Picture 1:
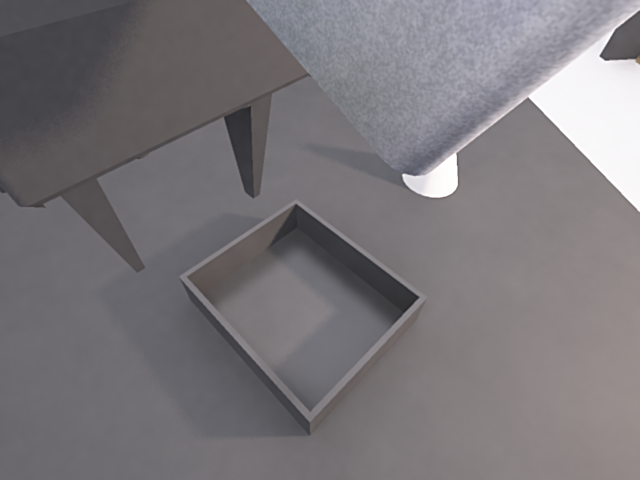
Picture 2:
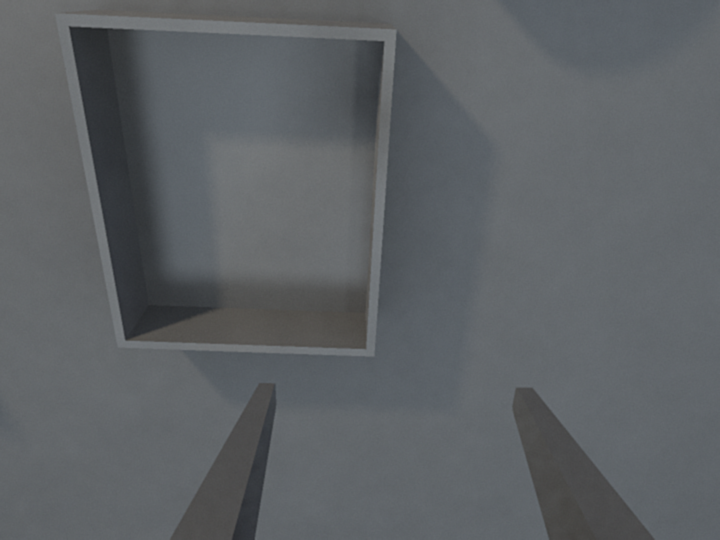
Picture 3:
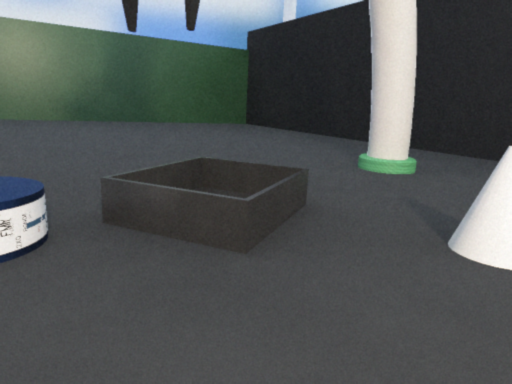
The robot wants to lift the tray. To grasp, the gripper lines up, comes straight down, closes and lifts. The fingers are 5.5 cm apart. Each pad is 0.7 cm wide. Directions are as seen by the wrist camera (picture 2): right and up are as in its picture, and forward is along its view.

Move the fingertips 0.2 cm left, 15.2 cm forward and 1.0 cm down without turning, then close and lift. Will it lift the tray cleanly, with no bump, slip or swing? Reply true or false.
false
